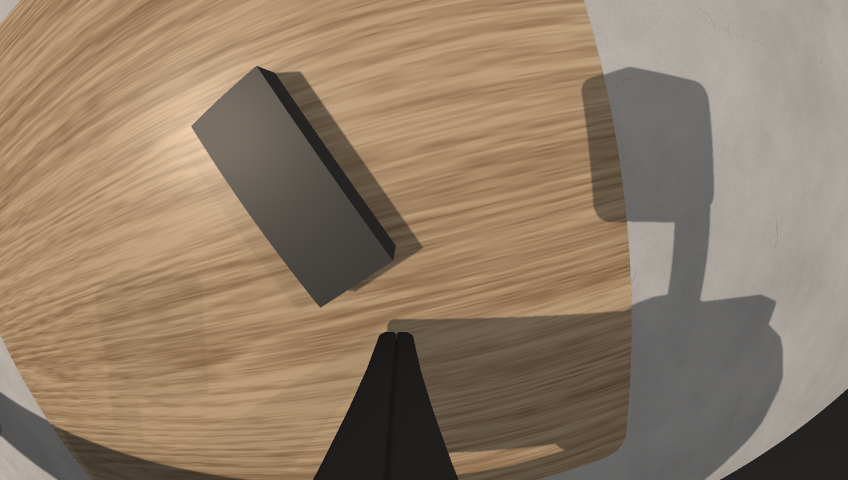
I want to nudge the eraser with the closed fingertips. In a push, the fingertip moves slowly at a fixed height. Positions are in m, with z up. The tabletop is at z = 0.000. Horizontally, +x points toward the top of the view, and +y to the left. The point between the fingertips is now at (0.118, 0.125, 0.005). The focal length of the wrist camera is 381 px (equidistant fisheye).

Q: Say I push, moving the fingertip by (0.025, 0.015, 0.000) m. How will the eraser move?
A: It slides along with almost no turn.

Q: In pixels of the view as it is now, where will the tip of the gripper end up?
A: (340, 257)

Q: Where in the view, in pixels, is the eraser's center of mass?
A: (293, 186)

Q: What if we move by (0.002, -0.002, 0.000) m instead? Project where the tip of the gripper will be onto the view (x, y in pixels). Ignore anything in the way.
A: (402, 330)
